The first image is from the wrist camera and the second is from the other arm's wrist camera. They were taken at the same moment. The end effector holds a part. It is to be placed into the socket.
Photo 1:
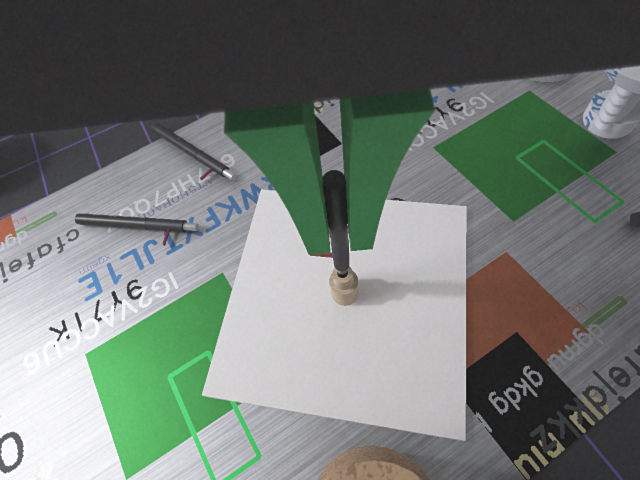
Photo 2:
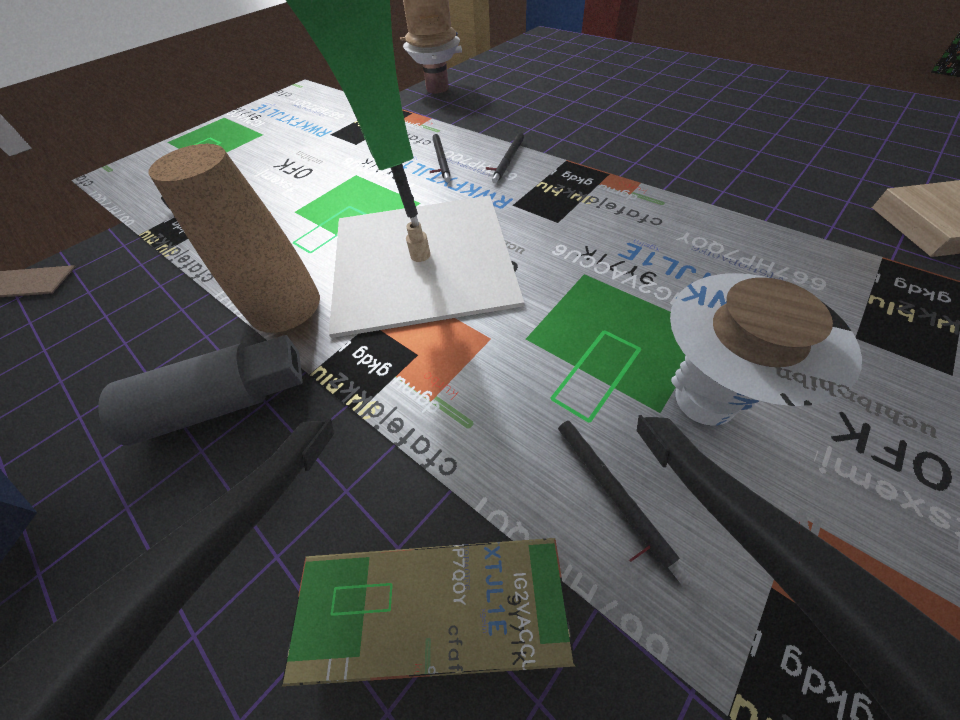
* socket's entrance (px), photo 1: (342, 273)
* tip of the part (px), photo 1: (342, 269)
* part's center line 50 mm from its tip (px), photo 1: (336, 211)
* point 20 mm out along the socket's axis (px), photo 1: (339, 250)
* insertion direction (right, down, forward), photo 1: [0.10, 0.49, 0.87]
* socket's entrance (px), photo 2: (413, 225)
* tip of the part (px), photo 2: (415, 224)
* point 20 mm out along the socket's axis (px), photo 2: (405, 192)
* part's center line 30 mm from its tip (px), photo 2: (399, 174)
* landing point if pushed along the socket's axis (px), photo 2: (415, 224)
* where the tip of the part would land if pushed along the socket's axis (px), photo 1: (342, 270)
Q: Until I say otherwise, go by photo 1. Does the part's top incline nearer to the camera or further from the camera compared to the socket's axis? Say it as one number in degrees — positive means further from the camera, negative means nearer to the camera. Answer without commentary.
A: -5.0
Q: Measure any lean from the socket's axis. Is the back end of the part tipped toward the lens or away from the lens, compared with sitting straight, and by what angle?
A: Toward the lens, 5.0°
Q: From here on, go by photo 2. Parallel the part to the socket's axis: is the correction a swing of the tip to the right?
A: no
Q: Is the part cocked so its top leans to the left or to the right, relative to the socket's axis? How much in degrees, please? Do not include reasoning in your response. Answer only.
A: left, 4.8°
